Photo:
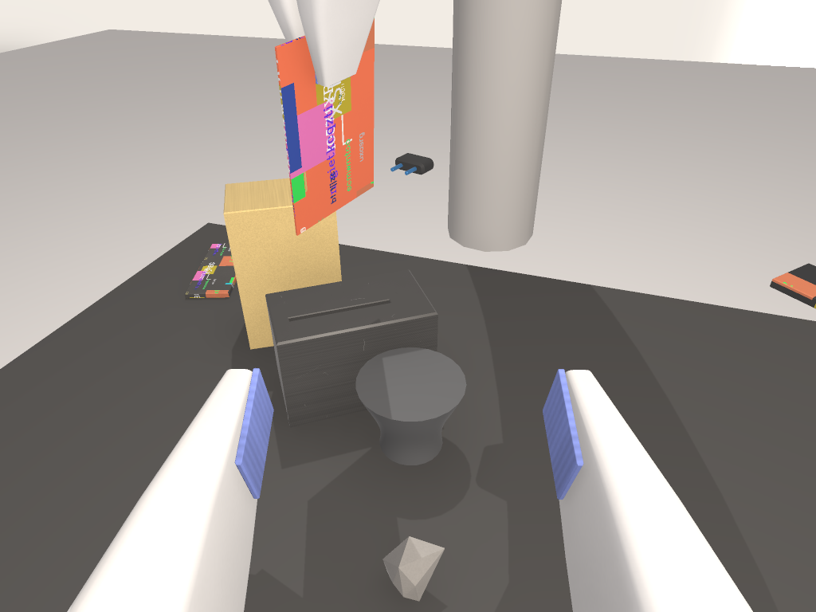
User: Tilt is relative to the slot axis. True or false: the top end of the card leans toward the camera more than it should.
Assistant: True
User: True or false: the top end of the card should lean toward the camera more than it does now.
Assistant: False
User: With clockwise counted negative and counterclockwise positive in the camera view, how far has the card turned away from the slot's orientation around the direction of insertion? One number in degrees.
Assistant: +34°
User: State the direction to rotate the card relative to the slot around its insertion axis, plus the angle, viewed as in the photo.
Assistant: clockwise, 34°
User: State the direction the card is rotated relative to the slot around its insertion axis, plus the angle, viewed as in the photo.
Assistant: counterclockwise, 34°
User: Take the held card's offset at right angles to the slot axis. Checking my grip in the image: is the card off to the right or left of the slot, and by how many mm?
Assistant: Right, 2 mm
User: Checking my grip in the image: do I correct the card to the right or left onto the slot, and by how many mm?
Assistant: Left, 2 mm
